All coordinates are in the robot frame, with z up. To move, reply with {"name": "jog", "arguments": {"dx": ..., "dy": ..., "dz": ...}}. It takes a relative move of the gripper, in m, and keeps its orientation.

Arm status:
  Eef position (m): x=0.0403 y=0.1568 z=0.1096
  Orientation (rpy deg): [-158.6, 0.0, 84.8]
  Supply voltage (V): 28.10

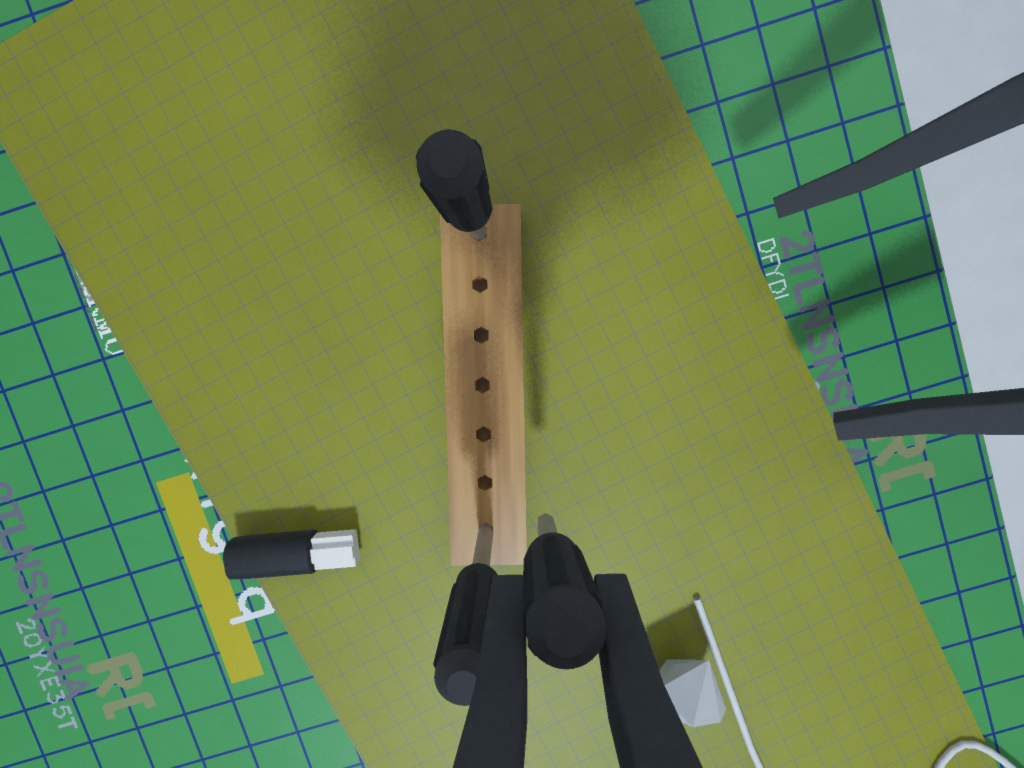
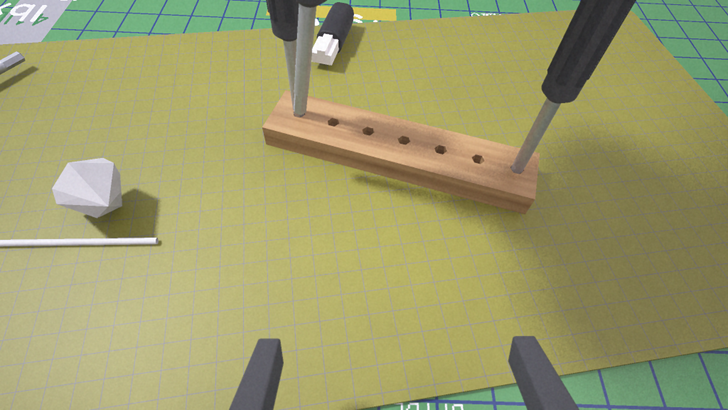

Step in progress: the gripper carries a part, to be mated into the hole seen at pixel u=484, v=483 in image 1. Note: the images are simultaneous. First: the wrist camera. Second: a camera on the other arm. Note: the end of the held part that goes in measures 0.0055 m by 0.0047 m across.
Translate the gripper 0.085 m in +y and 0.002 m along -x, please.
{"name": "jog", "arguments": {"dx": -0.0020, "dy": 0.0850, "dz": 0.0000}}
